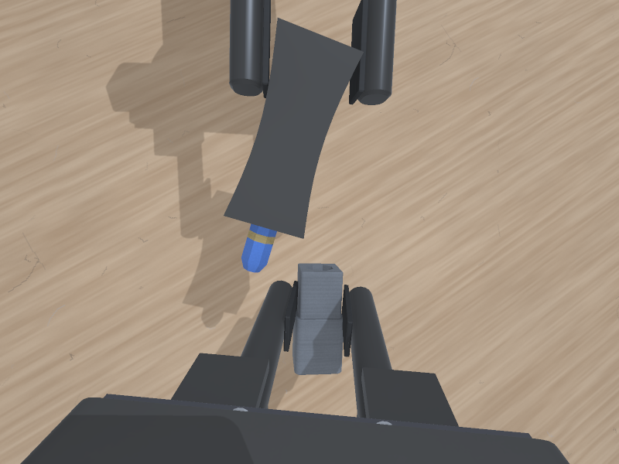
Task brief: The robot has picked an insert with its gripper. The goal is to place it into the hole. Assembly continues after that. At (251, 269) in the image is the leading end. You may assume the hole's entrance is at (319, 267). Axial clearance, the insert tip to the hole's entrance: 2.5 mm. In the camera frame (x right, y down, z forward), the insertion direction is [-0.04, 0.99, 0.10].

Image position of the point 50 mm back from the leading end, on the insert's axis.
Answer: (284, 159)

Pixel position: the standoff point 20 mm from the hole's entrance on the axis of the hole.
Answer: (321, 228)

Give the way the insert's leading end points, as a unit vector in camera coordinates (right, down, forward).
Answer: [-0.30, 0.94, 0.16]

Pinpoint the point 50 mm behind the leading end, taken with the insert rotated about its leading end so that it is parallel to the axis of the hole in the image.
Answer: (253, 154)

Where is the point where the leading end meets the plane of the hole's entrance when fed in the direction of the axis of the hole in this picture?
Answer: (251, 274)

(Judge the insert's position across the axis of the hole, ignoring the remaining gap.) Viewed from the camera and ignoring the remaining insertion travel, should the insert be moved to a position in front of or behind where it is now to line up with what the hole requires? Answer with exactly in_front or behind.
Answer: behind

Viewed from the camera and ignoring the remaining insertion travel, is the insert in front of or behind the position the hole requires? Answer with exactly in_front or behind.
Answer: in_front

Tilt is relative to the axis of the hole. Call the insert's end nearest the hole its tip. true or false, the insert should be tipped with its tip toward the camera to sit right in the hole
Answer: true

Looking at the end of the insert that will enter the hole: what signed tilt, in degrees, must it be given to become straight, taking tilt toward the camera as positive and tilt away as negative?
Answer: 5°

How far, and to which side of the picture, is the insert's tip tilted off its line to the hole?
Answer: 15° to the left

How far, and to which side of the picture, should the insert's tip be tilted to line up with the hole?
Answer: 15° to the right
